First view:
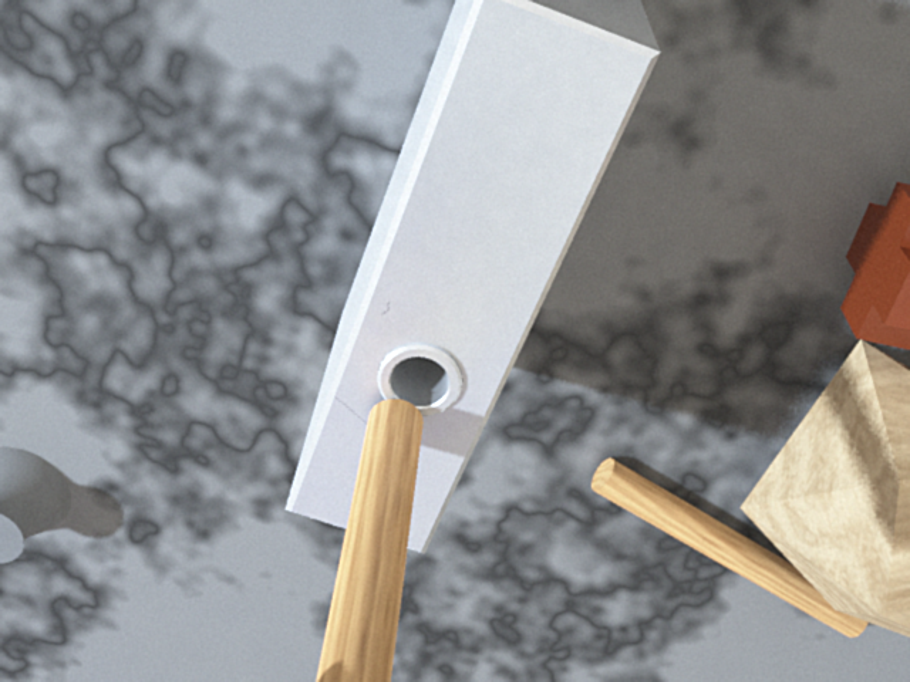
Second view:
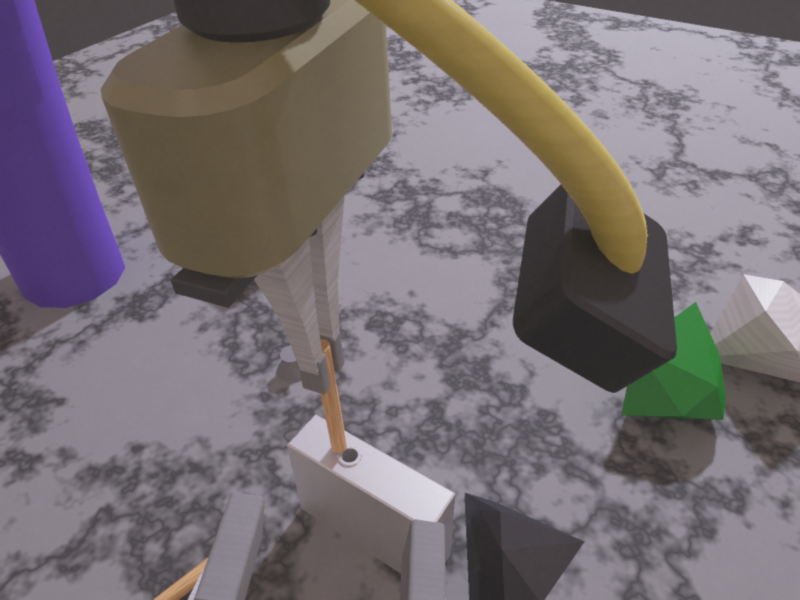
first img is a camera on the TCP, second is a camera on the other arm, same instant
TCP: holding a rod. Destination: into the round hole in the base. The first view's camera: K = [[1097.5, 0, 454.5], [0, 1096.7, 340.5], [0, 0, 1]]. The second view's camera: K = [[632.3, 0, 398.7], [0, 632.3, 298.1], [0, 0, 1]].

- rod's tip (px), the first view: (395, 421)
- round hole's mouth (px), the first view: (419, 382)
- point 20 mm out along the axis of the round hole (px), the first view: (405, 473)
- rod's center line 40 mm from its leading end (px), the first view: (359, 644)
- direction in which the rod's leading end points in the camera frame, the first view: [0.05, -0.53, 0.84]
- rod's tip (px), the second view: (339, 446)
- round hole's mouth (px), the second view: (349, 455)
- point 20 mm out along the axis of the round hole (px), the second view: (346, 429)
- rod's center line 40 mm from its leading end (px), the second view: (329, 392)
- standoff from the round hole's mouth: 0.3 mm
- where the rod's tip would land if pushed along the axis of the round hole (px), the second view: (339, 446)
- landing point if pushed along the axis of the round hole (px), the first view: (396, 420)
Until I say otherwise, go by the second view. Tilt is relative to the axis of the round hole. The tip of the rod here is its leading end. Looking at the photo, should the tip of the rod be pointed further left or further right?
It should be pointed further left.
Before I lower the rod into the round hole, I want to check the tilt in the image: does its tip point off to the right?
Yes
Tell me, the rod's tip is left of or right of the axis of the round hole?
left
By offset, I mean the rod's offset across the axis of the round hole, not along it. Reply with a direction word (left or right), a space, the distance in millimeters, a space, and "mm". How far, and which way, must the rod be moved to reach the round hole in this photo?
right 4.4 mm
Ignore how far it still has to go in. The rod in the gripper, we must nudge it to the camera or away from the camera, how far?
To the camera, 5.5 mm.
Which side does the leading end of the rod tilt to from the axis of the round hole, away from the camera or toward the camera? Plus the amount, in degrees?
toward, 1°
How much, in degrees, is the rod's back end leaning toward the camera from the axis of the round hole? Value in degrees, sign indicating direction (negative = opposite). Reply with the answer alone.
-1
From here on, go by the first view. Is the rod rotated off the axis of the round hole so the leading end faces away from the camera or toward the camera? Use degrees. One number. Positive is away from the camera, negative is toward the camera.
-2
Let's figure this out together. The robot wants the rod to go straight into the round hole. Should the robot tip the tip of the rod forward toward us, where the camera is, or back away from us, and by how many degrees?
Back away from us, 2 degrees.
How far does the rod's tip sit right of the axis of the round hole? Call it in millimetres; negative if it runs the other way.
-2.3
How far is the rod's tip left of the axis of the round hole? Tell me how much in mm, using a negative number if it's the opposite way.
2.3
